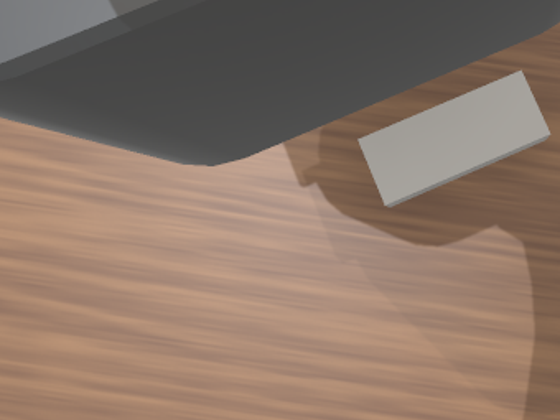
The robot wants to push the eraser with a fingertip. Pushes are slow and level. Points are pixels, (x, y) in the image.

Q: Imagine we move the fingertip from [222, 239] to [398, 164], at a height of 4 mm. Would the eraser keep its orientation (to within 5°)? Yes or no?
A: Yes
